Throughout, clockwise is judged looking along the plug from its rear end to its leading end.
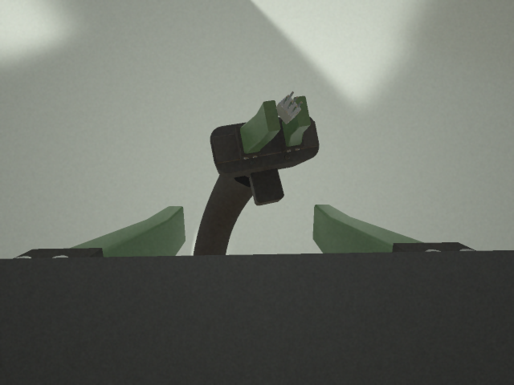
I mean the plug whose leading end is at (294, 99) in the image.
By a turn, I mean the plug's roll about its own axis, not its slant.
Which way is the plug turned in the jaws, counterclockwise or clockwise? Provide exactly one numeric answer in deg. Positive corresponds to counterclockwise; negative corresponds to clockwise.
-31
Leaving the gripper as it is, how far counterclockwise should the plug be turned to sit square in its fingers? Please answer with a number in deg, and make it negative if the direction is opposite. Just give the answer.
31
